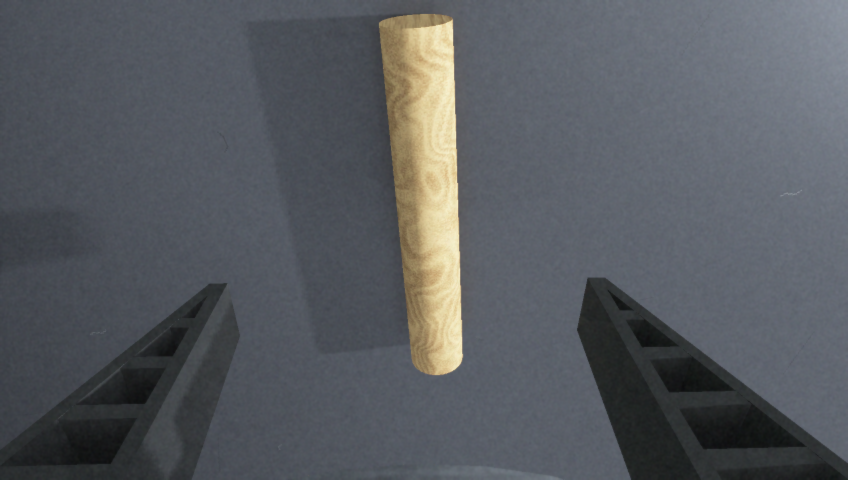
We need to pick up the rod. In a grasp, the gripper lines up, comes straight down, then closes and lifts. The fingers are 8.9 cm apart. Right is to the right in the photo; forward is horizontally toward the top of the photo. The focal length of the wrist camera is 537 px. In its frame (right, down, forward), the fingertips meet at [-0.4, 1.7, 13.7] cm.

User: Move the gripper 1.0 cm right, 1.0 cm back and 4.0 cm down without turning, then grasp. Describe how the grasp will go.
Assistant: The fingers miss it, and close on air.

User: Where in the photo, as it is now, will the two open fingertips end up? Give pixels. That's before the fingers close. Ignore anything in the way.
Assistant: [303, 254] and [573, 251]

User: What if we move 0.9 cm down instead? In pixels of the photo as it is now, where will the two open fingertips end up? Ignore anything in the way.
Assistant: [243, 287] and [572, 282]

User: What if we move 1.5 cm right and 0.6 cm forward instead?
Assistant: [290, 291] and [644, 286]

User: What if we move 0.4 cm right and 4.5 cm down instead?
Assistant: [282, 221] and [554, 218]
